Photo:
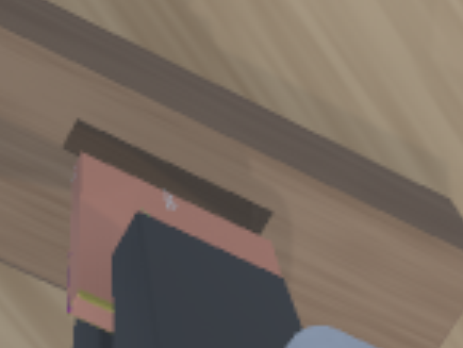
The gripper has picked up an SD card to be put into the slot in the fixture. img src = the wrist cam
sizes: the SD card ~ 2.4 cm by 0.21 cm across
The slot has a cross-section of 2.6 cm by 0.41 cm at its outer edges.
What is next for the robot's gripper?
It's lined up and straight, so push it straight in.
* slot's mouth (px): [168, 180]
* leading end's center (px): [173, 204]
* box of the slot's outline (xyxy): [61, 118, 274, 240]
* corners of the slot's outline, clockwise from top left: [77, 118], [274, 212], [257, 240], [61, 148]
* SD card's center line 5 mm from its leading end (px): [176, 223]
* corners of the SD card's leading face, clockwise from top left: [81, 151], [271, 240], [261, 255], [73, 167]
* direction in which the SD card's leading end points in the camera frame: [-0.05, -0.29, 0.95]
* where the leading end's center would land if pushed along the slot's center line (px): [170, 181]
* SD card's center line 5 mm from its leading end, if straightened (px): [176, 224]
